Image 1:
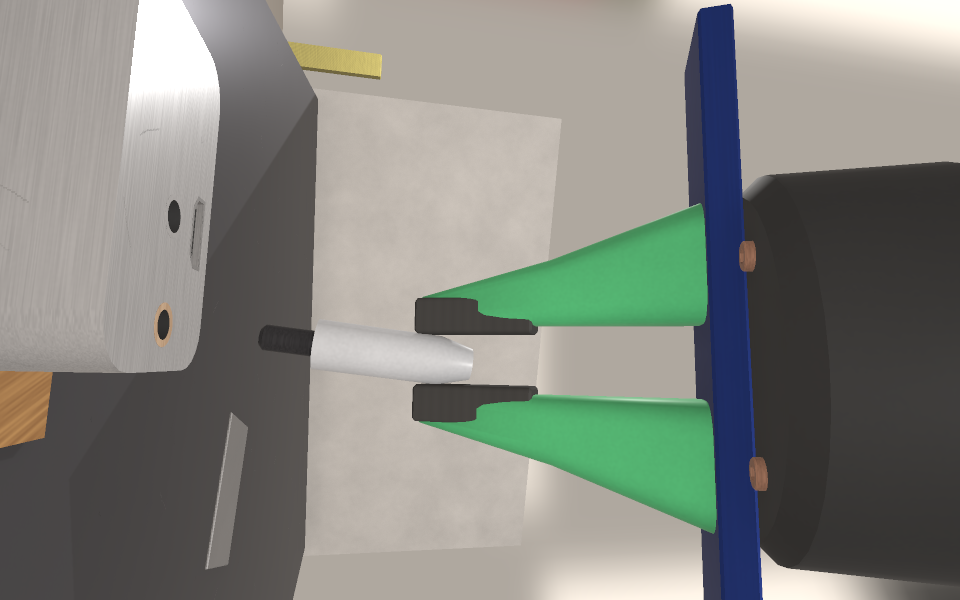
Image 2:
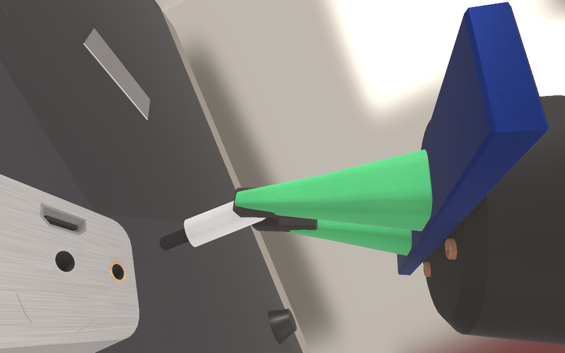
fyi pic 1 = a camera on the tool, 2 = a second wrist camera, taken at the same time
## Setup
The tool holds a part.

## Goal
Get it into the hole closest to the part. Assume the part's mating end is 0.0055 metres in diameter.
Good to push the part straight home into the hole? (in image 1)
No. Swing the part's rear end 6.0 degrees up in the image, pivoting on its leading end. Shift the part 1.8 mm up in the image and 3.1 mm closer to the camera. Then push it straight in.
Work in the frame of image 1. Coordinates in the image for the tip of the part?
(261, 336)
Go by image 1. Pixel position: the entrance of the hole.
(163, 324)
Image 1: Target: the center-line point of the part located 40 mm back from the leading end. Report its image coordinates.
(451, 361)
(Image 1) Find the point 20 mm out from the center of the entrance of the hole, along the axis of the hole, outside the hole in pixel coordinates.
(272, 328)
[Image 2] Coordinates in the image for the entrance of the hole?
(118, 271)
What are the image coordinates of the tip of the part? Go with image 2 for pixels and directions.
(162, 244)
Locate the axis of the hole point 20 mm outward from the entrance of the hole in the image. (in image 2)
(167, 248)
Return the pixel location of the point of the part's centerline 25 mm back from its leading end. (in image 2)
(226, 219)
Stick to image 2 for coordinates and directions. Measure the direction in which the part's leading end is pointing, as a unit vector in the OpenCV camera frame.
[-0.93, 0.37, -0.04]
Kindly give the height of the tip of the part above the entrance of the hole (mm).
17.3 mm
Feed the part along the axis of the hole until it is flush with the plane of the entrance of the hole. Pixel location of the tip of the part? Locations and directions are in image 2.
(120, 264)
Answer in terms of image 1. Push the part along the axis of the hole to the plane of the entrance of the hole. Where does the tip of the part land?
(169, 333)
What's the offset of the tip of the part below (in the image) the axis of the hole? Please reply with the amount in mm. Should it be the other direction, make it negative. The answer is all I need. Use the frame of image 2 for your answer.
-2.1
